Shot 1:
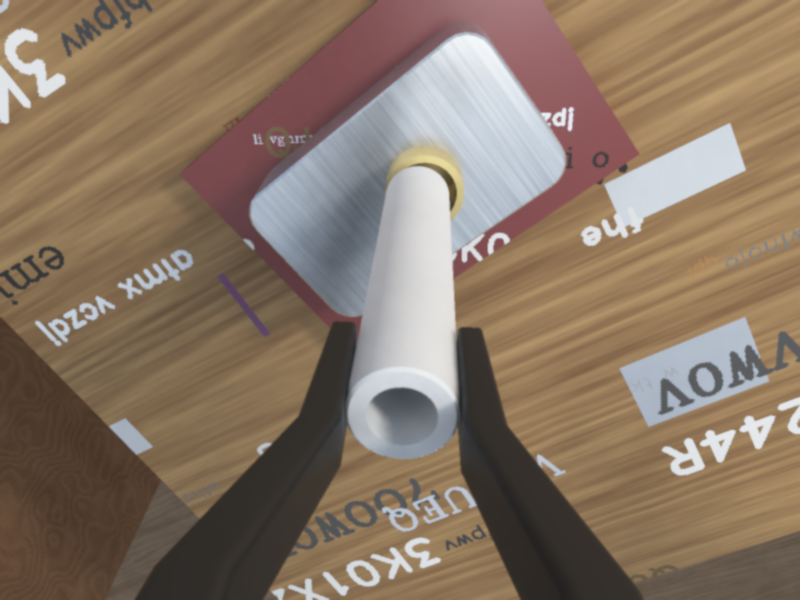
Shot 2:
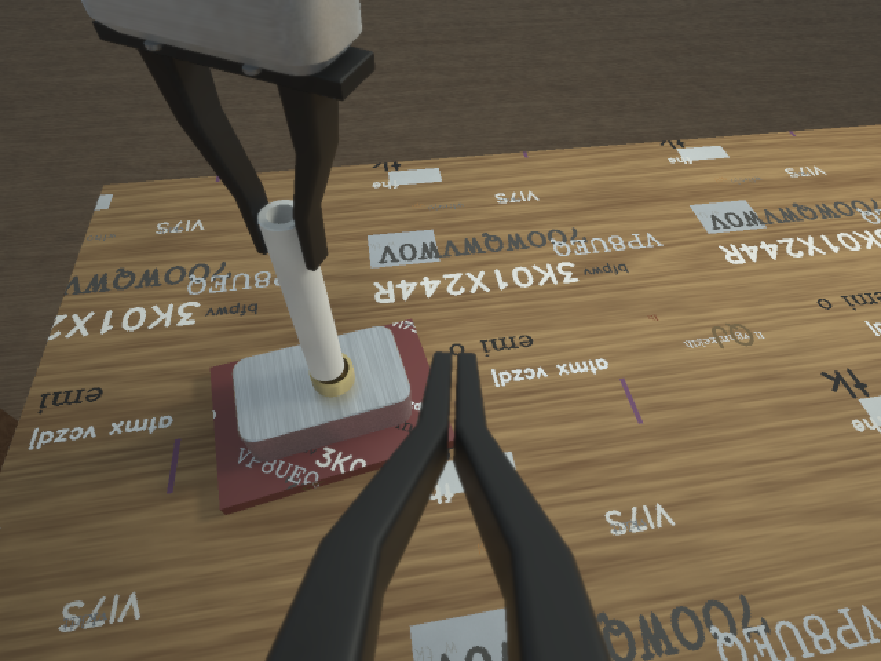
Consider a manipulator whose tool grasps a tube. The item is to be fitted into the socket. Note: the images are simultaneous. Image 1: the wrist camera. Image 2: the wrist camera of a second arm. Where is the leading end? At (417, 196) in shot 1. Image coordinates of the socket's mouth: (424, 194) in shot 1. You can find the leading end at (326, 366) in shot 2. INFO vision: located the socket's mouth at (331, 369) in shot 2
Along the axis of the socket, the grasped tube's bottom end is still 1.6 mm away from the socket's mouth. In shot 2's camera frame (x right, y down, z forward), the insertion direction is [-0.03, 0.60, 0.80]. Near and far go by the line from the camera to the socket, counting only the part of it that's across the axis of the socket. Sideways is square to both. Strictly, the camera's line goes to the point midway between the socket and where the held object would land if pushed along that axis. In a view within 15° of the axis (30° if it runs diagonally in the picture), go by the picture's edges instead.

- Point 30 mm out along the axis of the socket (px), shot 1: (424, 232)
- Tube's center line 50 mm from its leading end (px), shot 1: (412, 264)
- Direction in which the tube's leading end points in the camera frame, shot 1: [0.05, -0.48, 0.88]
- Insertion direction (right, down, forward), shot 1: [0.03, -0.49, 0.87]
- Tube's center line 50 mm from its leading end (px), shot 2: (310, 310)
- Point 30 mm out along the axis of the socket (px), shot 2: (322, 338)
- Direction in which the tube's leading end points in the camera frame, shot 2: [-0.02, 0.62, 0.79]
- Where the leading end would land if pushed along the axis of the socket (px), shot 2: (327, 368)
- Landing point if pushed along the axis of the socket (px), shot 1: (417, 195)
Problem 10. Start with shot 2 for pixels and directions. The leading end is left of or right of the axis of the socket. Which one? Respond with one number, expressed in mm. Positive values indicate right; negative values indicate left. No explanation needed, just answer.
-1.9
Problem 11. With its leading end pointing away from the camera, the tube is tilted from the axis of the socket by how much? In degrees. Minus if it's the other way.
-1.4
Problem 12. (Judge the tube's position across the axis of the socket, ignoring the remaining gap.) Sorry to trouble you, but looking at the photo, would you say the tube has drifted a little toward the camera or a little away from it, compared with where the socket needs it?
away
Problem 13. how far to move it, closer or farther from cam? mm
closer, 1.2 mm
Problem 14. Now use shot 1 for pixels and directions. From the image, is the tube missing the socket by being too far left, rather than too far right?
Yes
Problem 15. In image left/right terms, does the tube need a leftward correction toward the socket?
No
